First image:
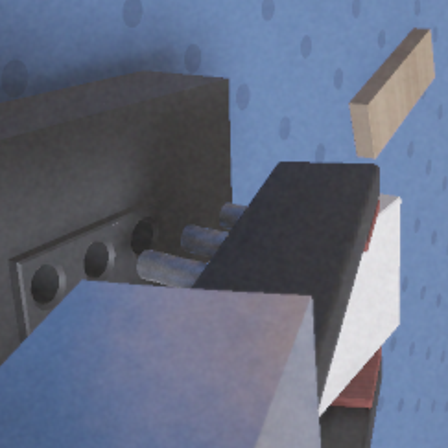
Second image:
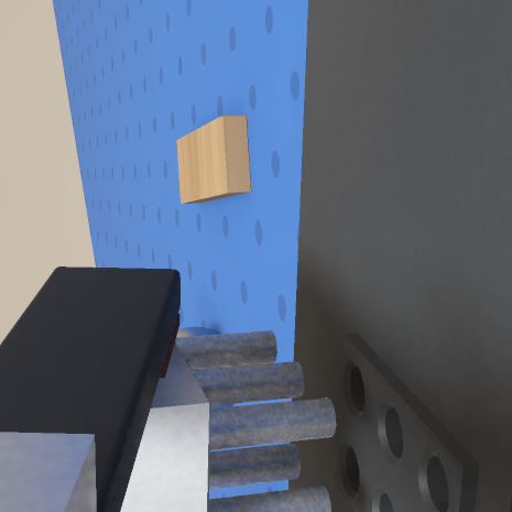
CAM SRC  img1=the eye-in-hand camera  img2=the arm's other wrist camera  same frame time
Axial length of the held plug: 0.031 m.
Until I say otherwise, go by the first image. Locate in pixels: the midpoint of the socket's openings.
[103, 295]

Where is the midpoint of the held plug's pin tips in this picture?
[191, 270]

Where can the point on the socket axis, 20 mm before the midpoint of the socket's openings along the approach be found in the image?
[203, 321]

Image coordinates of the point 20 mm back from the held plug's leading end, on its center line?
[292, 293]

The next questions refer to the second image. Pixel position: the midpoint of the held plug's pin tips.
[296, 420]

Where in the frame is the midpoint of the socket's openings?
[386, 476]

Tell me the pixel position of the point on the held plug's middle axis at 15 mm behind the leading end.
[188, 431]

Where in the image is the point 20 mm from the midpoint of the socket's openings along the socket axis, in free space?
[229, 498]

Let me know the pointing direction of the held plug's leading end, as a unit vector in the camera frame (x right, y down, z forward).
[0.96, -0.03, 0.29]

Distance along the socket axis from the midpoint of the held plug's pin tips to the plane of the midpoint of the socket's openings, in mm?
6.3 mm

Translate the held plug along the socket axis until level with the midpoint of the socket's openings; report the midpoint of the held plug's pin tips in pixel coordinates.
[340, 415]

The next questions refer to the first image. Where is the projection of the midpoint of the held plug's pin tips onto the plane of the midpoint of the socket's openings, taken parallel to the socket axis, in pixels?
[162, 263]

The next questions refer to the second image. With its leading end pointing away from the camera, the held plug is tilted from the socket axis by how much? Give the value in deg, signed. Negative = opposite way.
0

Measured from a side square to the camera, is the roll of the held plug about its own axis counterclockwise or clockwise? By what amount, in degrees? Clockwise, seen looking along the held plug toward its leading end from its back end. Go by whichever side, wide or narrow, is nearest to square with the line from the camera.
27° clockwise

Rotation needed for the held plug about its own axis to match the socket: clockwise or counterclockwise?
clockwise

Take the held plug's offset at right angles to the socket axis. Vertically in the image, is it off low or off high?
High

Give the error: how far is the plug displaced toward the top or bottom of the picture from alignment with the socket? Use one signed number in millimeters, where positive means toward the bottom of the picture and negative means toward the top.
-8.4 mm

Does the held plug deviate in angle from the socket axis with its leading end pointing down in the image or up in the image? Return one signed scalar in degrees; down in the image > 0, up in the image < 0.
+1

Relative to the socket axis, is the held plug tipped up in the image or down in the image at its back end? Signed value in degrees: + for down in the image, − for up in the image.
-1

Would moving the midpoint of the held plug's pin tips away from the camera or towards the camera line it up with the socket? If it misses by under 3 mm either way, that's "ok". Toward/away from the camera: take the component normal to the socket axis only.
towards

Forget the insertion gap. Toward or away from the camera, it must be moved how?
Toward the camera

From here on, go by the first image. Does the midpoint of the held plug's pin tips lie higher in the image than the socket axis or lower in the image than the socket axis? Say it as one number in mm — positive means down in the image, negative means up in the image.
-7.7
